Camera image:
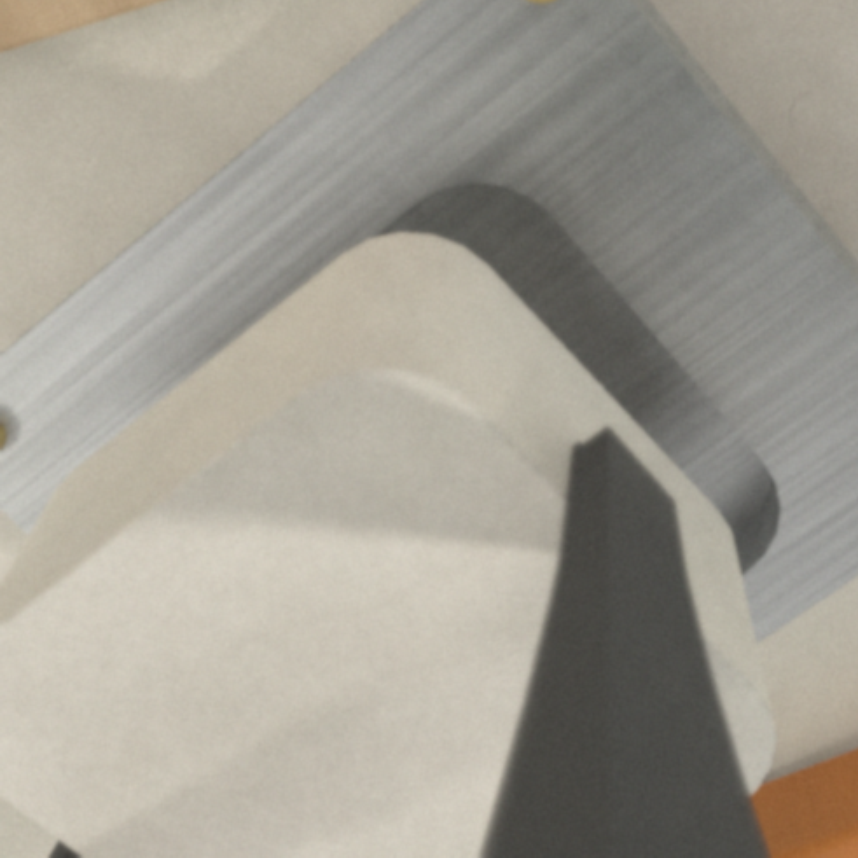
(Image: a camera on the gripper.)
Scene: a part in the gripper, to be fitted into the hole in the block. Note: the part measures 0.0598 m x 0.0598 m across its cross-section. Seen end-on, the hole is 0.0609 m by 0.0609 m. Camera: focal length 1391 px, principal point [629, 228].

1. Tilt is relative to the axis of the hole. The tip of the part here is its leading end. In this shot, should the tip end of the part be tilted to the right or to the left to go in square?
It should be tilted to the right.

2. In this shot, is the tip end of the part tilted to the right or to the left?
It's tilted to the left.

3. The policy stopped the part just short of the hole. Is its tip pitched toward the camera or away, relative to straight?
Its tip is pitched toward the camera.

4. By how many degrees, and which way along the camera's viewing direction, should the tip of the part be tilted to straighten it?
3° away from the camera

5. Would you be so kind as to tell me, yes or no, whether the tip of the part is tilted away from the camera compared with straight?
No

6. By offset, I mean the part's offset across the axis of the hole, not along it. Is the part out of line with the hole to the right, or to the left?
left
